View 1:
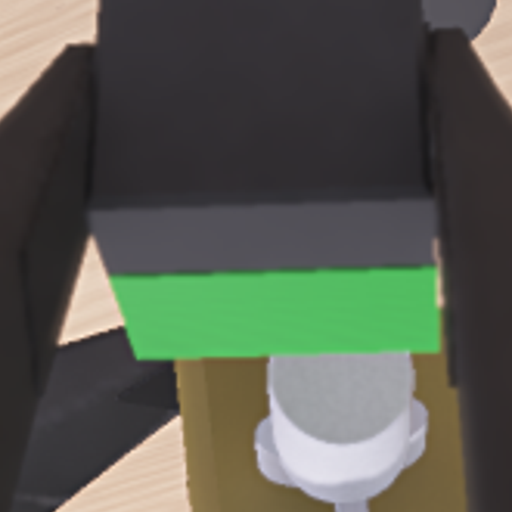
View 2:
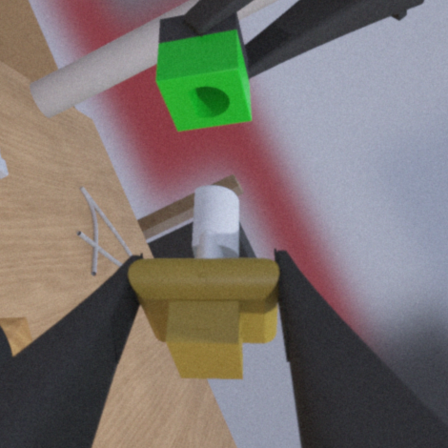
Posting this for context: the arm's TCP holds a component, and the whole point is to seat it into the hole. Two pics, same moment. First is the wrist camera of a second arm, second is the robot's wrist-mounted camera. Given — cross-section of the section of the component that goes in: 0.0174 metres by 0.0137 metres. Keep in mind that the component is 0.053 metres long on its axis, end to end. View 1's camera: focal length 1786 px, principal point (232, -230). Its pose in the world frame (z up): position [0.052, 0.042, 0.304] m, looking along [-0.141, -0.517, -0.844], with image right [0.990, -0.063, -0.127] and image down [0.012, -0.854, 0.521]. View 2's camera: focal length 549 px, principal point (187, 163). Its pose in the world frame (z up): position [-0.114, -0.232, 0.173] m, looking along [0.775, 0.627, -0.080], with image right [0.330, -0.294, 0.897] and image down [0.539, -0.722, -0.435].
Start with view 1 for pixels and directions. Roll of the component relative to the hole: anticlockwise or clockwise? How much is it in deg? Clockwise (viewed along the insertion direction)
8° clockwise
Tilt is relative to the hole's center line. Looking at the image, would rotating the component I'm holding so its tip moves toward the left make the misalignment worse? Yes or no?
No
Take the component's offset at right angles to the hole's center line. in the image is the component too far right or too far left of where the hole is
too far right
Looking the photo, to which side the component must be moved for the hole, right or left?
Left
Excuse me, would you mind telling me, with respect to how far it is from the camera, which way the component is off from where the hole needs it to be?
Too near the camera
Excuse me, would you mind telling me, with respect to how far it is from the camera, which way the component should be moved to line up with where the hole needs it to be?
Farther from the camera
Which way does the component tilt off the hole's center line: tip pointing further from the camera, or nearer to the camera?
Nearer
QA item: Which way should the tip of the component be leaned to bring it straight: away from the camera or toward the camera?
The tip should be leaned 2° away from the camera.
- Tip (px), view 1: (340, 373)
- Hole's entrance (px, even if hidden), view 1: (286, 216)
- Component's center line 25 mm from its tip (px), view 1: (341, 442)
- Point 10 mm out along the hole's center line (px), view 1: (294, 257)
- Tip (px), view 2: (212, 199)
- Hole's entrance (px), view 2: (205, 102)
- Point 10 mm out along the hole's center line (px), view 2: (205, 124)
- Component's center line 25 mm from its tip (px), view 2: (210, 268)
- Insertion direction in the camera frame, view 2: [0.02, -0.82, 0.57]
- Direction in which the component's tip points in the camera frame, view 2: [0.05, -0.80, 0.60]
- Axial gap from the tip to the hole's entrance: 39.5 mm
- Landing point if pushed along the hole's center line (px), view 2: (211, 107)
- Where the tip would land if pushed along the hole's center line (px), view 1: (319, 227)
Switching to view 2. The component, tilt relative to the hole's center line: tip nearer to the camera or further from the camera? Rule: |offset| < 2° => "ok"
Further
